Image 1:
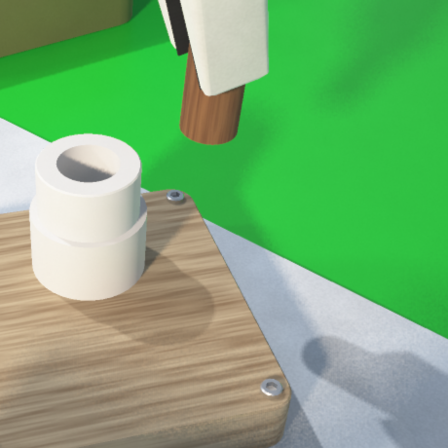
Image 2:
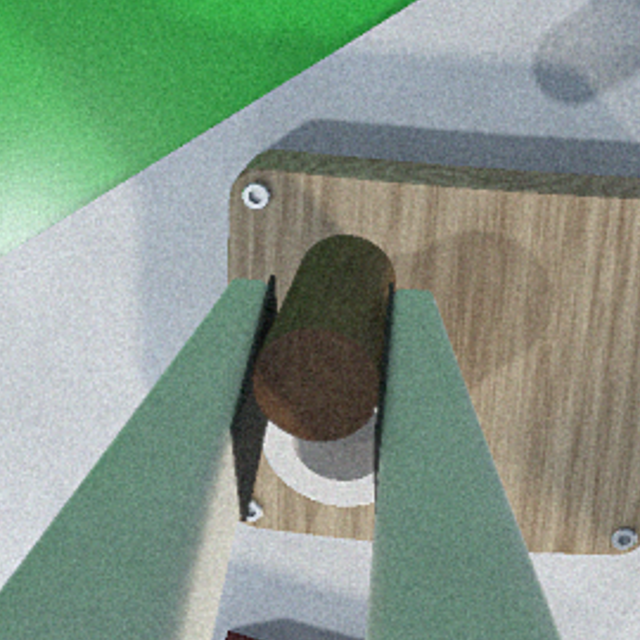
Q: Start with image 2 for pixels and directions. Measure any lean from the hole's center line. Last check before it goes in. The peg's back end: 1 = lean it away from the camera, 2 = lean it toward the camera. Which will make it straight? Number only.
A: 1
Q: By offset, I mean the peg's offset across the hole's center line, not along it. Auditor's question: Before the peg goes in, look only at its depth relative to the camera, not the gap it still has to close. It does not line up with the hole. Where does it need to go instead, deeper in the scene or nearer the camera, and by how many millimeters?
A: Deeper in the scene, 31 mm
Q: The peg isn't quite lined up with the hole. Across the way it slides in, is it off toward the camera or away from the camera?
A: toward
